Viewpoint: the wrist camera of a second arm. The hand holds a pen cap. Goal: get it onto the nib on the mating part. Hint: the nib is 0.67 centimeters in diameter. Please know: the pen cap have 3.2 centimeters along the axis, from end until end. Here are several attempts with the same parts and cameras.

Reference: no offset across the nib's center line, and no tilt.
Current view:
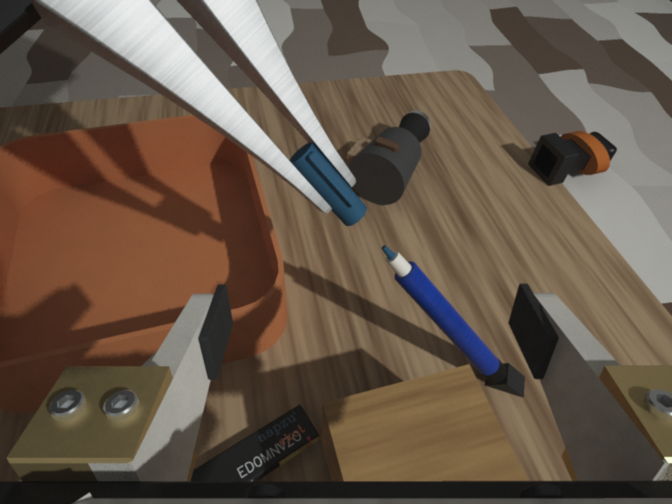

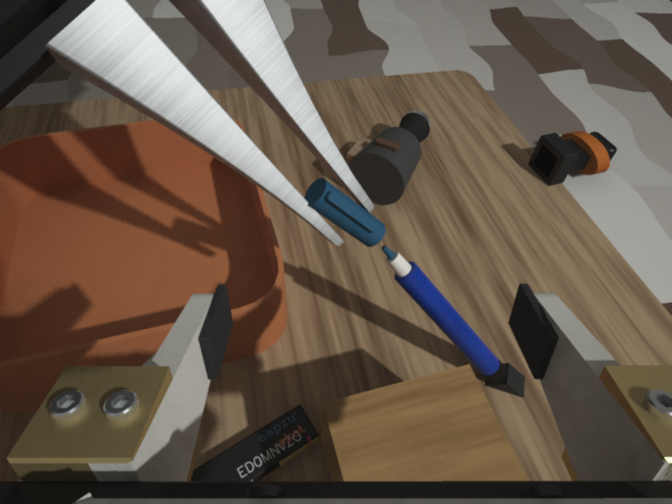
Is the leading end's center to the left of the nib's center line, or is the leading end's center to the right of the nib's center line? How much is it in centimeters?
0.1 cm right

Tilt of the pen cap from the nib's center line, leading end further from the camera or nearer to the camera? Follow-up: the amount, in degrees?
12° further

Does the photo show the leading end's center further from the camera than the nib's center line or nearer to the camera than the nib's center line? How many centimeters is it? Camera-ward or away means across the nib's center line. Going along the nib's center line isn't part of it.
0.3 cm nearer
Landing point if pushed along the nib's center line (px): [387, 248]

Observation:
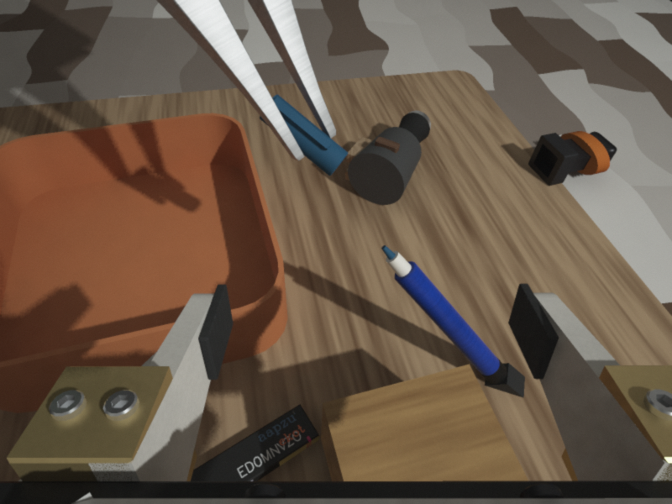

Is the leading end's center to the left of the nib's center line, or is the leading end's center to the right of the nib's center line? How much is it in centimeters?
0.8 cm right

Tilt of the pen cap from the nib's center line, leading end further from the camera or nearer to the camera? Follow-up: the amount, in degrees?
19° nearer

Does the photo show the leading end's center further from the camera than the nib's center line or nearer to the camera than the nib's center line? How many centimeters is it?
0.2 cm further
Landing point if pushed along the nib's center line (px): [396, 232]

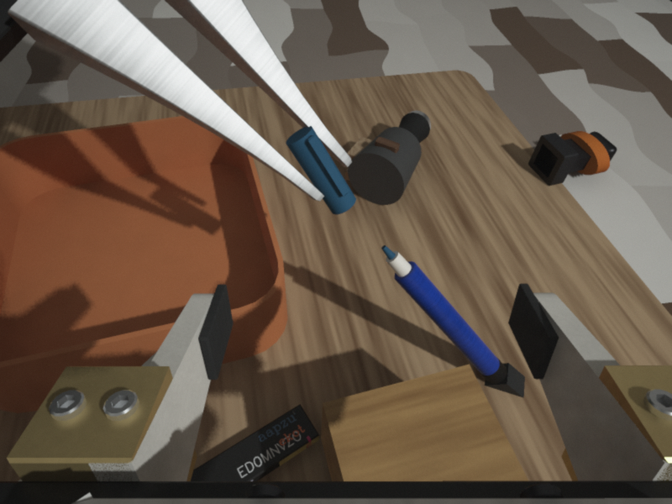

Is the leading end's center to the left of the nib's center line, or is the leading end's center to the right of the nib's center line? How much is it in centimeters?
0.1 cm left

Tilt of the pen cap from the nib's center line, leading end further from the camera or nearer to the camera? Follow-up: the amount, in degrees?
4° further

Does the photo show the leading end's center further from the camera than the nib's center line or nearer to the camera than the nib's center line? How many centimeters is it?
0.4 cm further
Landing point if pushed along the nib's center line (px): [379, 245]

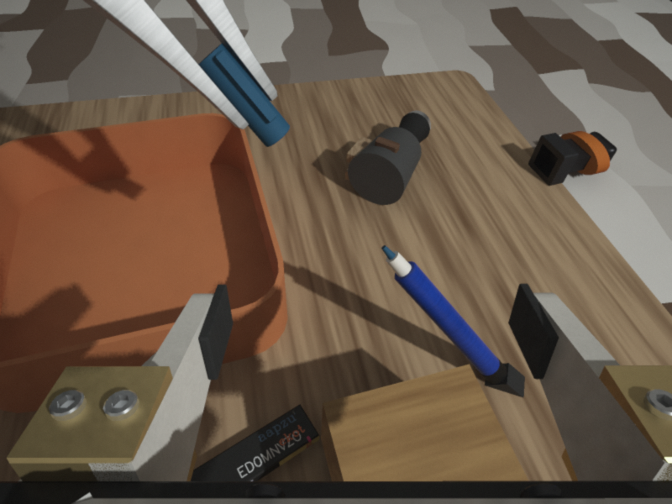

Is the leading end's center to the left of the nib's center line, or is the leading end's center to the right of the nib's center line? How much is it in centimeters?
0.2 cm left

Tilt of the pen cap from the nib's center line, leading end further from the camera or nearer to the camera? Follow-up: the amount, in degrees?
3° further

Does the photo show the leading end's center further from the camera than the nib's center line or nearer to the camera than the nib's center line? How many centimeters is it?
0.1 cm nearer
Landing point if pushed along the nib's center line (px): [380, 250]

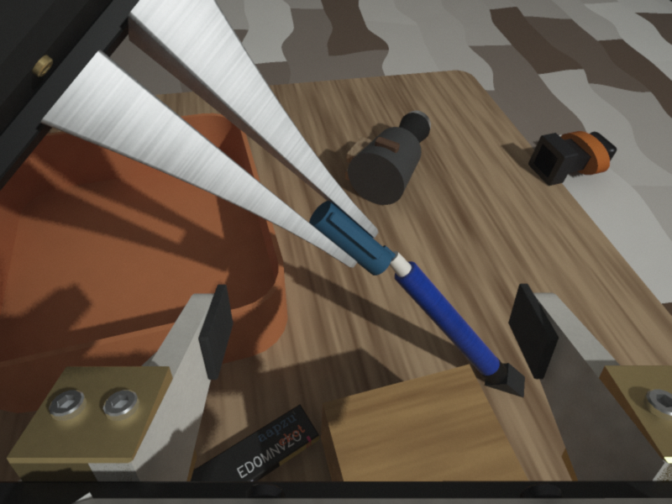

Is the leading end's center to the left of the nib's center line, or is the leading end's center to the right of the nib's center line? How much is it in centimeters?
0.5 cm left

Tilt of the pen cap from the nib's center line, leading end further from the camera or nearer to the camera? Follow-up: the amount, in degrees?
1° further

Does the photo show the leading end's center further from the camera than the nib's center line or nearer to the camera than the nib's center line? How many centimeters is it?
1.0 cm nearer
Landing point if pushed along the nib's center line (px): [382, 265]

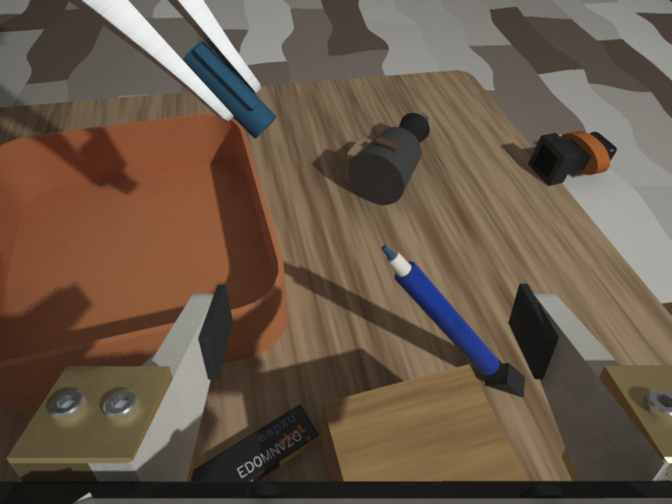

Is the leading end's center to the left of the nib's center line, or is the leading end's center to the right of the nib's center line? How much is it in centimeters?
0.3 cm left

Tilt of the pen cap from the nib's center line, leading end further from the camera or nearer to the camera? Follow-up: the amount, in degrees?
11° nearer

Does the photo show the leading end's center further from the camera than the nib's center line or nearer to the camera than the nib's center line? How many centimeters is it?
0.3 cm further
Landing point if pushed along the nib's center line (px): [375, 249]

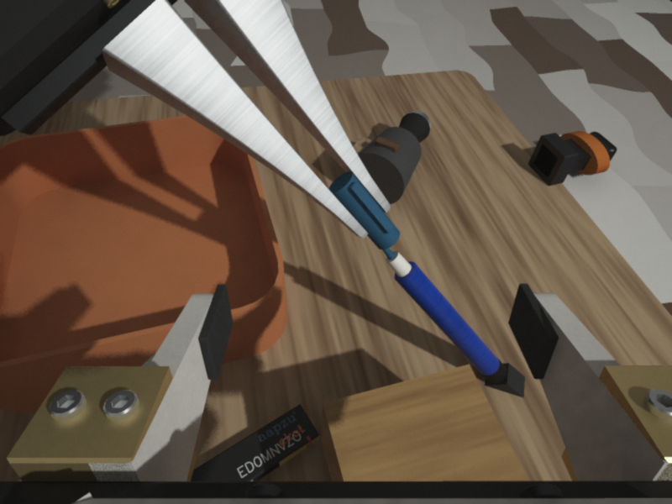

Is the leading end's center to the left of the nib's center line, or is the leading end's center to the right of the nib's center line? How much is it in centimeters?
0.3 cm right

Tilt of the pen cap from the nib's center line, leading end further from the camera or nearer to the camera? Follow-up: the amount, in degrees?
3° further

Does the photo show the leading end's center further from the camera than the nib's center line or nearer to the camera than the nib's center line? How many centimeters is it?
0.1 cm further
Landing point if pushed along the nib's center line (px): [389, 240]
